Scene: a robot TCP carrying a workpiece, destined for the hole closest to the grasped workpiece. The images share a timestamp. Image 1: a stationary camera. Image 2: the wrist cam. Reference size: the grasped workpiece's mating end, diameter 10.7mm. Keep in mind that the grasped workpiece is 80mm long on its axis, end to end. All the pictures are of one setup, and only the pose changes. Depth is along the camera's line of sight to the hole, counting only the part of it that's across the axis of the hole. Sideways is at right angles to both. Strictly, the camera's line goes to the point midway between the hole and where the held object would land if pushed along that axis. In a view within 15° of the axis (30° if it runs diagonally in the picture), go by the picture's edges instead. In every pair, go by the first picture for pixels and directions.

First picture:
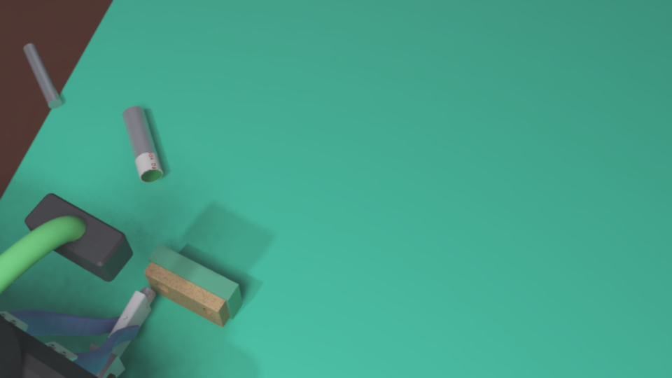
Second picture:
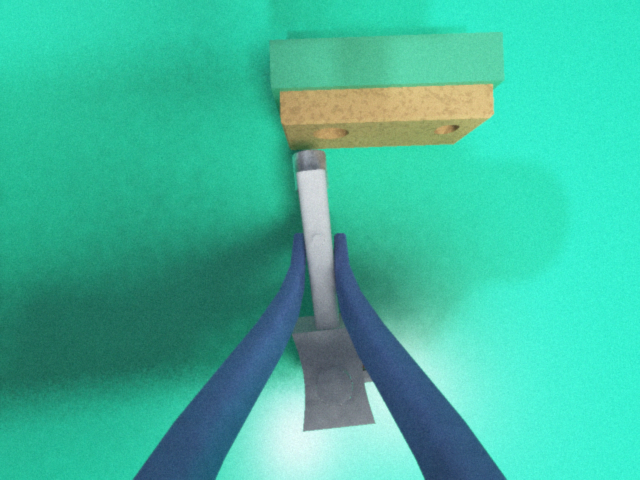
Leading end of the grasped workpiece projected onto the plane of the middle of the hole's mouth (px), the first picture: [154, 283]
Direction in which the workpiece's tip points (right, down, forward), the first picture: [0.40, -0.77, 0.50]
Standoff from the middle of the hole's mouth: 6 mm

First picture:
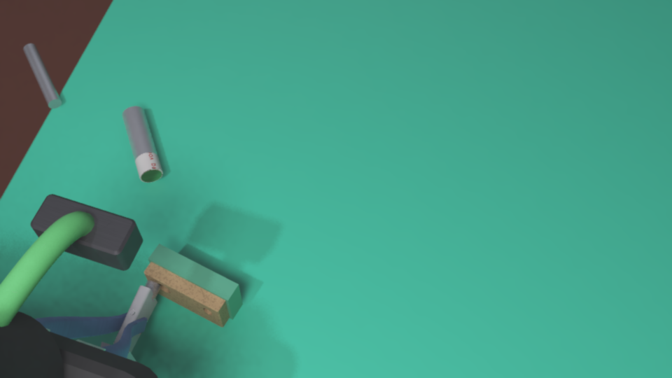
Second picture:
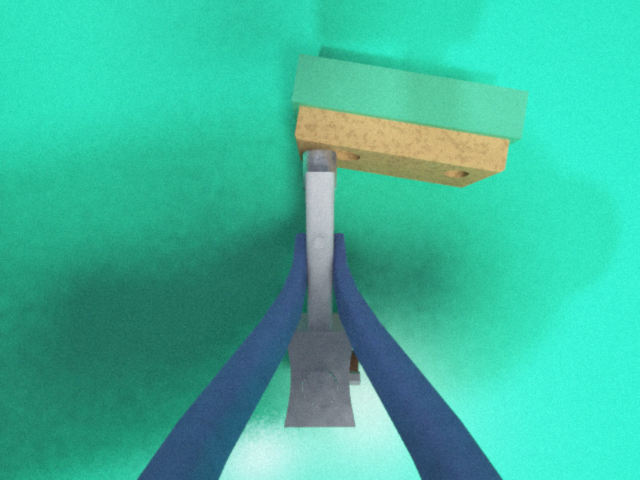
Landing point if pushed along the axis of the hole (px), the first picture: [154, 282]
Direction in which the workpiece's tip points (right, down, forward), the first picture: [0.32, -0.82, 0.47]
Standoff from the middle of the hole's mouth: 1 mm

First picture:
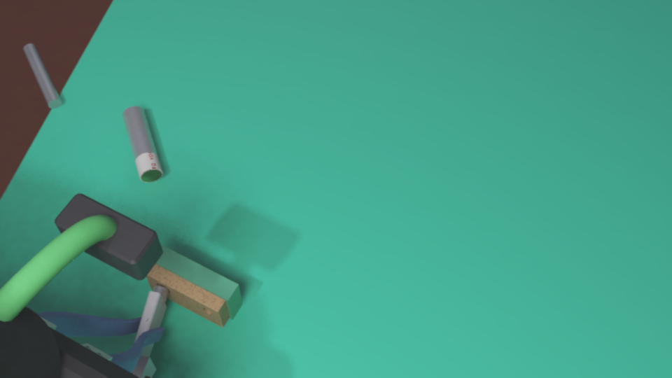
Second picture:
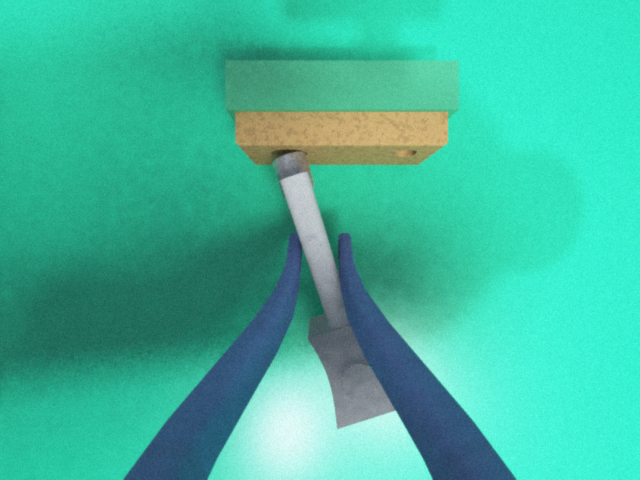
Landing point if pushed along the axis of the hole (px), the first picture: [162, 286]
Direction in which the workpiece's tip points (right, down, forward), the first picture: [0.18, -0.84, 0.51]
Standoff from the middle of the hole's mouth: 2 mm

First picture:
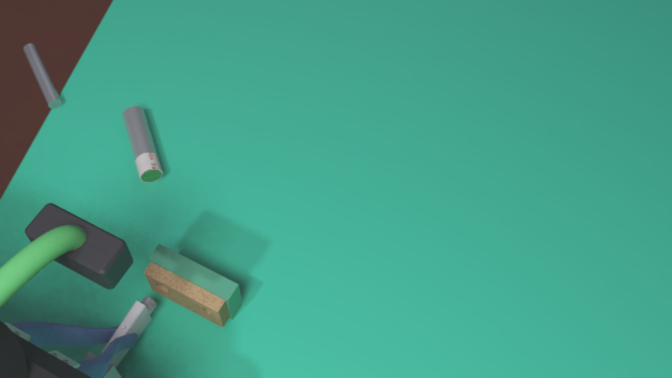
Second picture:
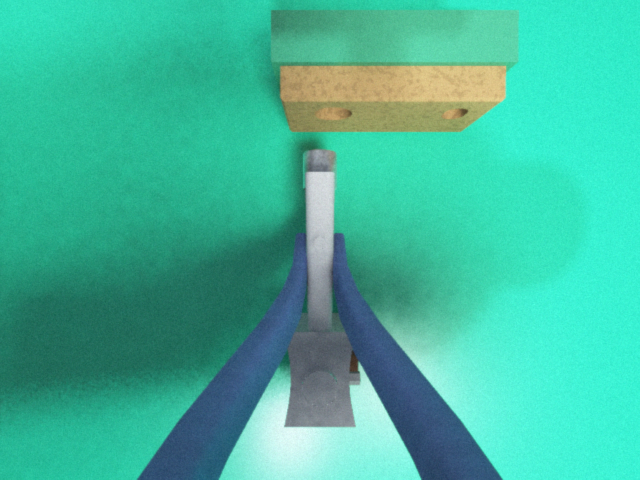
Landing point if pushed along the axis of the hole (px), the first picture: [159, 288]
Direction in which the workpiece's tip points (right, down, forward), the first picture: [0.47, -0.75, 0.46]
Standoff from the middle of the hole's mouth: 11 mm

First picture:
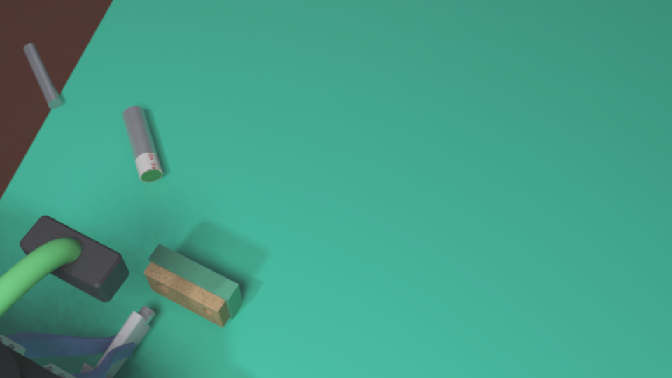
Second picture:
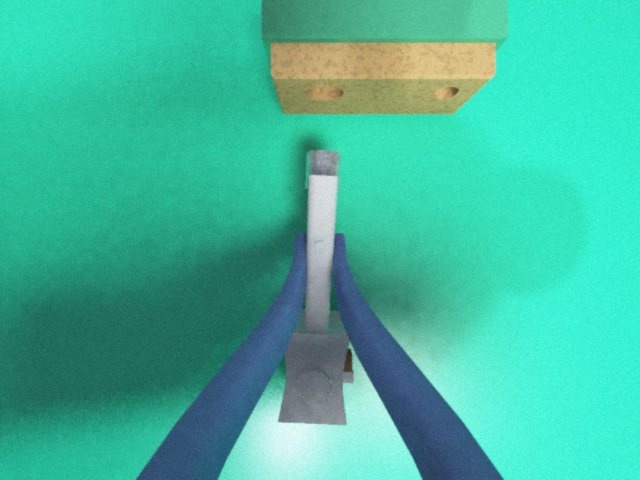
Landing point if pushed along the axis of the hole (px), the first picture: [163, 289]
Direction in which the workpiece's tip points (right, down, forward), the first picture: [0.51, -0.77, 0.38]
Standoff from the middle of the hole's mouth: 18 mm
